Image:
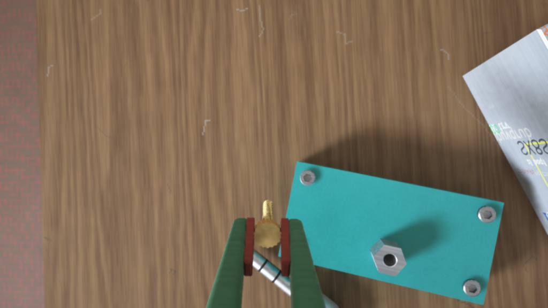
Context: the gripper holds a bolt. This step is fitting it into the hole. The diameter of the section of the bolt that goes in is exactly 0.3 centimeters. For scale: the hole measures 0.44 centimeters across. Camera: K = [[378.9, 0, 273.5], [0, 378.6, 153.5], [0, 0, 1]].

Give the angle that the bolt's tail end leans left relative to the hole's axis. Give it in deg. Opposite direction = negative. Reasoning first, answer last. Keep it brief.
Leading end at [268, 204]
20 mm back along its center line: [267, 234]
If it were straight, that would be at [255, 212]
The difference has a component of 10.9 px right
At about 3.84 px/mm, that's 10.9 / 3.84 = 2.8 mm
Its tail end leans asin(2.8 / 20) = 8° that way, so its leading end points left
Final answer: -8
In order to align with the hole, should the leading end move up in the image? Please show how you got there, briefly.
Leading end at [268, 204], hole at [389, 260]
Gap along the axis ≈ 24.8 mm
Pushed straight in, it lands at [278, 196]
Its miss has a component of 60.9 px up in the image
Scale that way ≈ 2.75 px/mm
Offset = 60.9 / 2.75 = 22.1 mm
Final answer: No
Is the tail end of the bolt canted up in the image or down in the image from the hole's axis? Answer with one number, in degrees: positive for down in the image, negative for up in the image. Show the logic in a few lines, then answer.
Leading end at [268, 204]
20 mm back along its center line: [267, 234]
If it were straight, that would be at [255, 212]
The difference has a component of 21.8 px down in the image
At about 3.91 px/mm, that's 21.8 / 3.91 = 5.6 mm
Its tail end leans asin(5.6 / 20) = 16° that way, so its leading end points up in the image
Final answer: 16
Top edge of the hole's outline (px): [389, 254]
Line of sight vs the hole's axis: 17°
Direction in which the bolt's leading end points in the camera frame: [-0.01, -0.26, 0.97]
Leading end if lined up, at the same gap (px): [403, 282]
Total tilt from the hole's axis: 18°
